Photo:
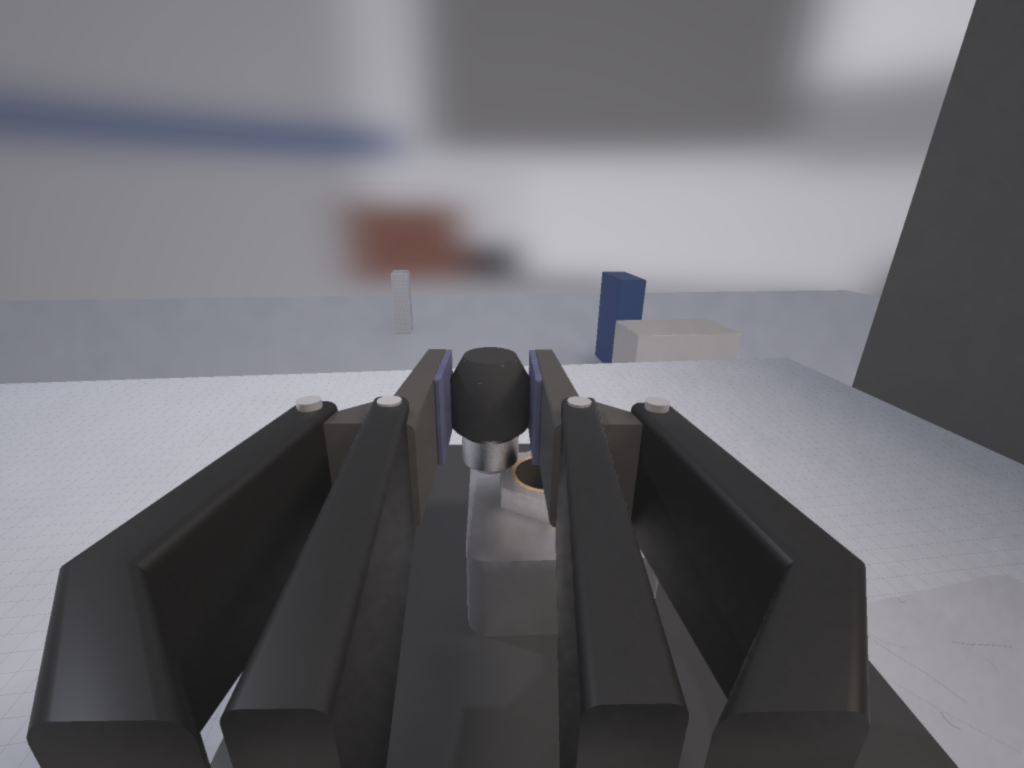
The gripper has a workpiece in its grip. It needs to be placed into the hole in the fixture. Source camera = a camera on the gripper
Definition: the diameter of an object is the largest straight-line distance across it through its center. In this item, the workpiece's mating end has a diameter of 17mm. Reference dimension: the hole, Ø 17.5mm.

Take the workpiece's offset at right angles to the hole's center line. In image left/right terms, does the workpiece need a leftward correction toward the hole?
No
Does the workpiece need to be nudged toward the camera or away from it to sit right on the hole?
Toward it
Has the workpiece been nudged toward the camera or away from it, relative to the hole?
Away from it
